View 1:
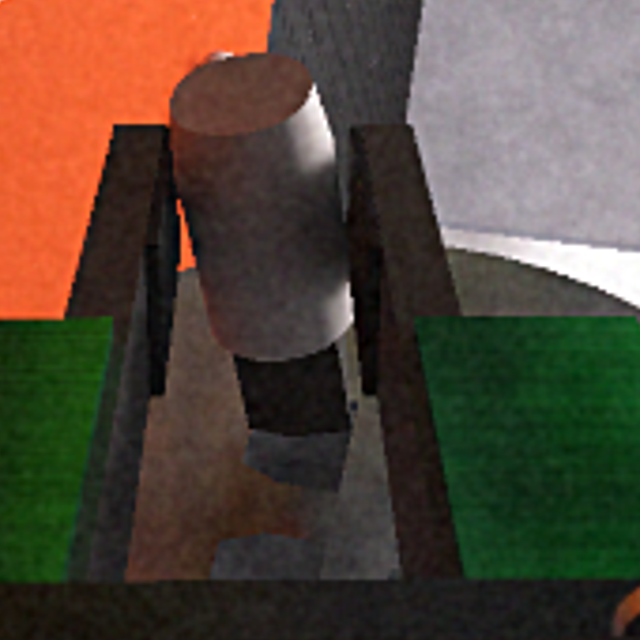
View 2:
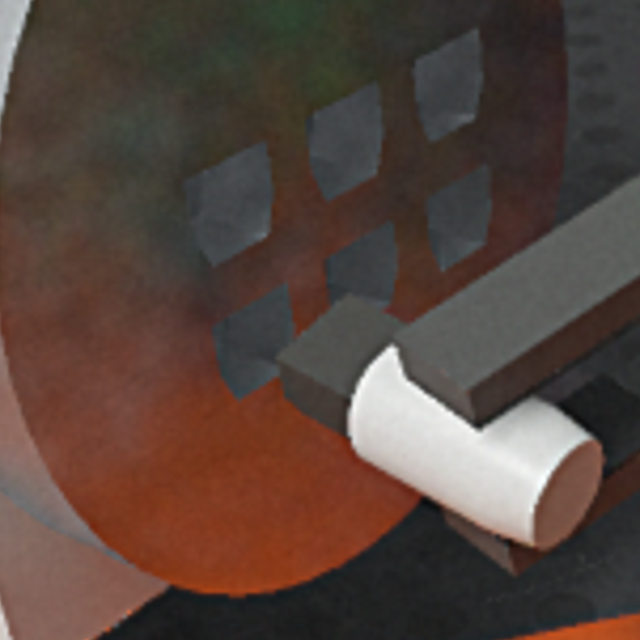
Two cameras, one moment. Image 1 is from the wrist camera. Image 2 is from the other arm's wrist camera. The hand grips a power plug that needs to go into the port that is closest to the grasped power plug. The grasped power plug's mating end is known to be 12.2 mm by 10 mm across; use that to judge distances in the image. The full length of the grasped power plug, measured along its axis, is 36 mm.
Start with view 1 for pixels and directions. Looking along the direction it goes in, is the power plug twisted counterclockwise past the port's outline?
Yes.

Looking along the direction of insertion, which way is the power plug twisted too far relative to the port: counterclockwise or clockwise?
counterclockwise

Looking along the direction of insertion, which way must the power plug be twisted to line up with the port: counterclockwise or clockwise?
clockwise

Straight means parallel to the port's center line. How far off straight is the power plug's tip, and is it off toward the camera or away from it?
2°, toward the camera

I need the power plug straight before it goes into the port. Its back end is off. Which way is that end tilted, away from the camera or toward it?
Away from the camera.

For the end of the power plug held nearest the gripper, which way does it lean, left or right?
left

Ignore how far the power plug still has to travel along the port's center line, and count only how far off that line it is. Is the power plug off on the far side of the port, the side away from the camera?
No
